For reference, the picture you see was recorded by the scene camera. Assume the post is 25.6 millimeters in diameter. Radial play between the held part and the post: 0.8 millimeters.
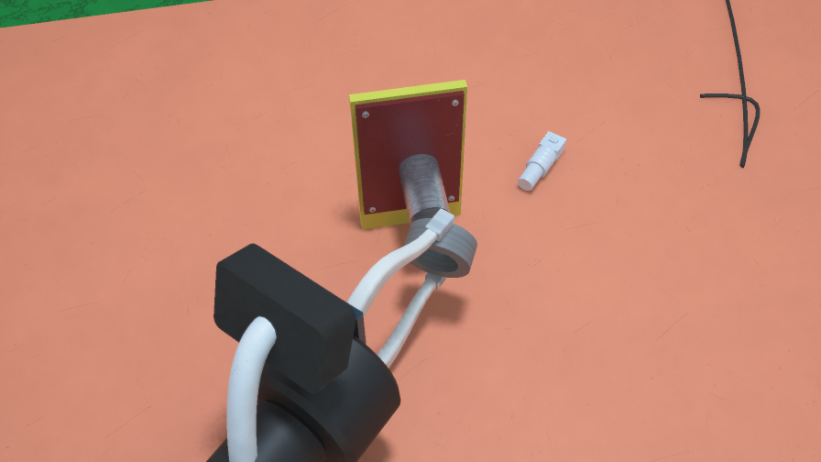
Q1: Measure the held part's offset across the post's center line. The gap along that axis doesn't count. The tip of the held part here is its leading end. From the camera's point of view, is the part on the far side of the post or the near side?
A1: The near side
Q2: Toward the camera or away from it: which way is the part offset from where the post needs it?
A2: Toward
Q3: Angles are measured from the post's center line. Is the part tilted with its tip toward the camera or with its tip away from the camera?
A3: It's tilted 6° with its tip toward the camera.
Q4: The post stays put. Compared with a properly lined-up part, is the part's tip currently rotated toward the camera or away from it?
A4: The tip is rotated 6° toward the camera.
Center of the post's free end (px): (430, 220)
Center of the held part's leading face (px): (443, 236)
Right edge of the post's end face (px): (450, 215)
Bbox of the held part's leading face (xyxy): [410, 218, 477, 253]
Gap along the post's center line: 15.8 mm
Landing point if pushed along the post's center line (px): (438, 215)
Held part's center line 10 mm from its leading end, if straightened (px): (447, 249)
